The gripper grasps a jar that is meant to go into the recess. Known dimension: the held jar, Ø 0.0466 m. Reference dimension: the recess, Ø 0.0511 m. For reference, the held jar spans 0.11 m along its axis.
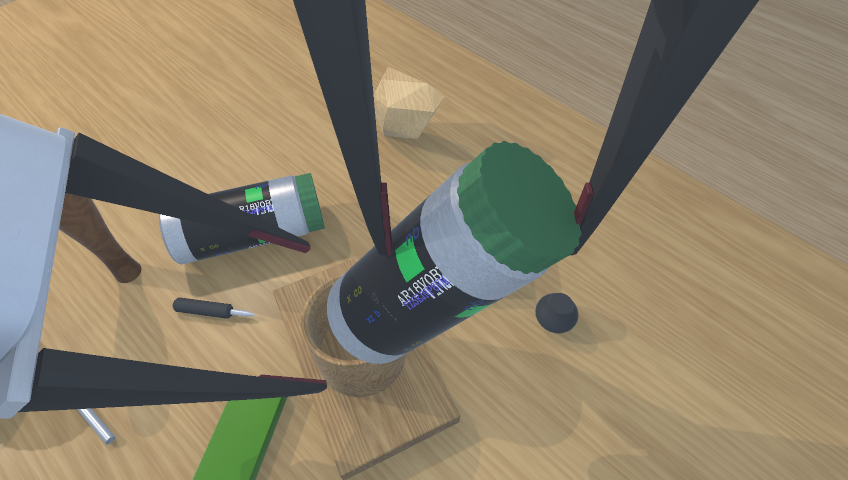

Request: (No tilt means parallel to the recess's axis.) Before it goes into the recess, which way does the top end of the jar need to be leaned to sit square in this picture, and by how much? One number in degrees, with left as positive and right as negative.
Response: 32.1°

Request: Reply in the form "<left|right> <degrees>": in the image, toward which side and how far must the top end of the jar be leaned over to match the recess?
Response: left 32.1

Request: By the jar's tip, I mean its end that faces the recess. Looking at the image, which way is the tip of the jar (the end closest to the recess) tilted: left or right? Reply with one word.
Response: left

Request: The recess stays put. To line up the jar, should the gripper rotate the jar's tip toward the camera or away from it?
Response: Rotate the tip 10.8° toward the camera.

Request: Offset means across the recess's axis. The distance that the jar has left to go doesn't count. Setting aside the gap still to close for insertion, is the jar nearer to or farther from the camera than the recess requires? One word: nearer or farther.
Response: nearer

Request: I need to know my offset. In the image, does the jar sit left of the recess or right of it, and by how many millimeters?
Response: Right of it, 9.0 mm

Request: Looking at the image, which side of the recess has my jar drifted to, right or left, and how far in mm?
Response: Right, 9.0 mm

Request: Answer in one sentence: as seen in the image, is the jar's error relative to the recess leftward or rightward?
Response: Its error is rightward.
